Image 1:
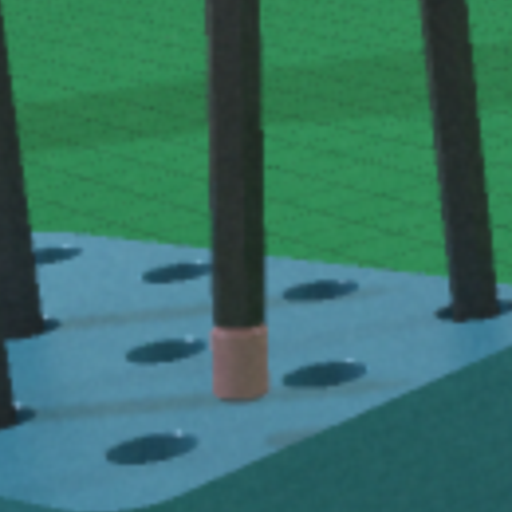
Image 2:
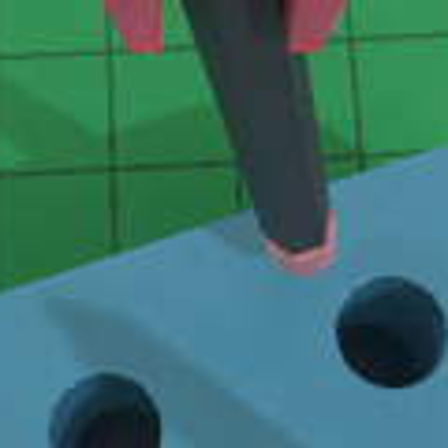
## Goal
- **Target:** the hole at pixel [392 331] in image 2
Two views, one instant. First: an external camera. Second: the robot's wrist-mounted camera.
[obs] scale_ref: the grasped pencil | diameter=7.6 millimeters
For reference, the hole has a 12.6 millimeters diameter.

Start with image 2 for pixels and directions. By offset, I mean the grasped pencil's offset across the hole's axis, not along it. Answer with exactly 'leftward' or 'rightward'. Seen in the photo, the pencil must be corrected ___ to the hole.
rightward

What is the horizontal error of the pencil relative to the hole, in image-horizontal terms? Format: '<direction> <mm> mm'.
left 10.2 mm

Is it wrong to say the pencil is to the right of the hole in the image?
Yes

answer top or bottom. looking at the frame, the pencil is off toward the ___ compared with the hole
top

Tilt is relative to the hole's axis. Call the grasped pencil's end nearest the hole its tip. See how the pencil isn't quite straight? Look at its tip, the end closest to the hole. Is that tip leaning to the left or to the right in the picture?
Right

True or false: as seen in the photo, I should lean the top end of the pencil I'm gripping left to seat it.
False

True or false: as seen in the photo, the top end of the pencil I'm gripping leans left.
True
